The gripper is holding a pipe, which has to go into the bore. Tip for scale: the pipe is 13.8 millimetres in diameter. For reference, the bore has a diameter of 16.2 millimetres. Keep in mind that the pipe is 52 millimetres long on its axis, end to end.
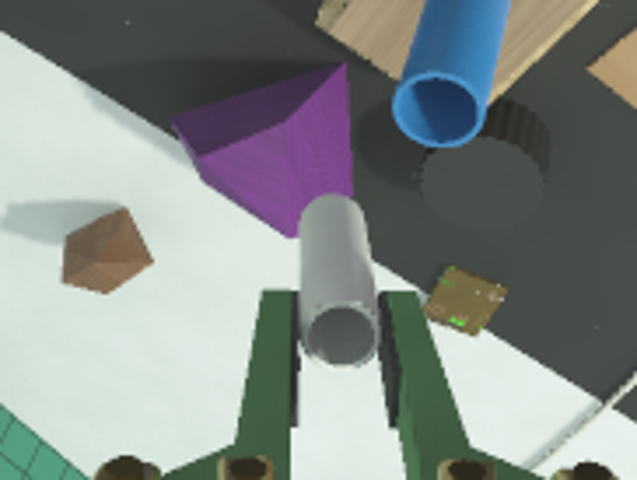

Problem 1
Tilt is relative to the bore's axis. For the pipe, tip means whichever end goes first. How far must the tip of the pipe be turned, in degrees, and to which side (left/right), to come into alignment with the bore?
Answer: 9 degrees, right
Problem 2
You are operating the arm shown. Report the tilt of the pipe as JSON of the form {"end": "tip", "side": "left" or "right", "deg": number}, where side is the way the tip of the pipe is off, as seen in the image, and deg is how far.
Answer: {"end": "tip", "side": "left", "deg": 9}
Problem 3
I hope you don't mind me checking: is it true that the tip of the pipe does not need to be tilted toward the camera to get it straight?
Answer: No
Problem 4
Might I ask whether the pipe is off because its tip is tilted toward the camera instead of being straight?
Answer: No
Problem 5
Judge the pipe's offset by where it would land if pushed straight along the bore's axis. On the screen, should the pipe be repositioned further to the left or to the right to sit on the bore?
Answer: It should be repositioned further to the right.
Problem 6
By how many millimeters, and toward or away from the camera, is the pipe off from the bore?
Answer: 23.1 mm away from the camera.
